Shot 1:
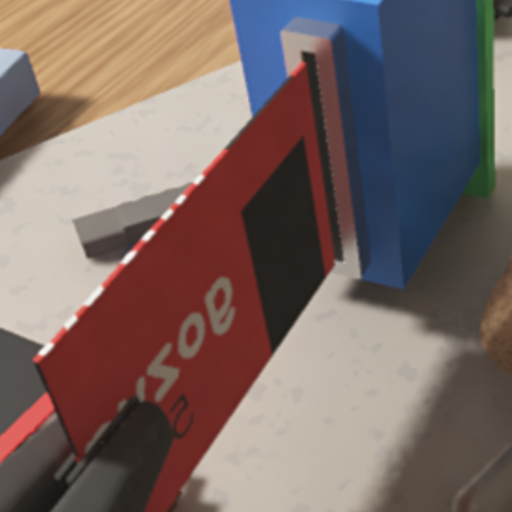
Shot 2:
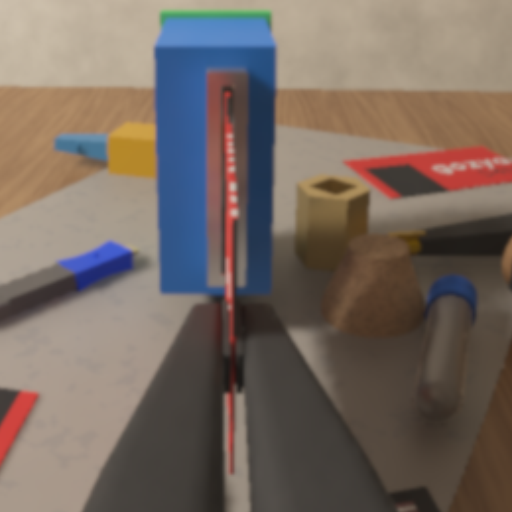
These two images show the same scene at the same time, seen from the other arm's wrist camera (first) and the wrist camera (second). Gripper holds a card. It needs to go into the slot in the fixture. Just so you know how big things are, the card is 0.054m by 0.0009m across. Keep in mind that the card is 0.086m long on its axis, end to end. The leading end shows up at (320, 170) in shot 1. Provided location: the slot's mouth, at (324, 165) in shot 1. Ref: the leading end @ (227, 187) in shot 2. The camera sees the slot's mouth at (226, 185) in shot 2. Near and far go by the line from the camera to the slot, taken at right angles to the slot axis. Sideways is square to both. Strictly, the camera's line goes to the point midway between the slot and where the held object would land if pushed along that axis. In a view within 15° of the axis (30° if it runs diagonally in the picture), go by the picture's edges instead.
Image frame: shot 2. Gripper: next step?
It's lined up and straight, so slide it straight in.

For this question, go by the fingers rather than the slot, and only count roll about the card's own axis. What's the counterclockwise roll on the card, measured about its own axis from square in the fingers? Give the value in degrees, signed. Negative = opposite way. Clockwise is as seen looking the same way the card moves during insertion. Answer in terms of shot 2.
0
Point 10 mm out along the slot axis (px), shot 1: (303, 192)
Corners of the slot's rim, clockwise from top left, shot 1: (300, 51), (314, 53), (344, 263), (332, 260)
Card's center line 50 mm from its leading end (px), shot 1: (200, 326)
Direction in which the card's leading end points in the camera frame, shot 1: [0.33, -0.65, 0.69]
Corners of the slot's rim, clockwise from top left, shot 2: (221, 86), (233, 86), (231, 274), (221, 274)
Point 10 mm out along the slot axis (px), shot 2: (227, 198)
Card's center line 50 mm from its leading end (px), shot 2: (230, 269)
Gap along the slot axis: 2.0 mm
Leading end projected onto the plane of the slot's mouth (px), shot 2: (226, 185)
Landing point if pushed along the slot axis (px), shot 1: (324, 165)
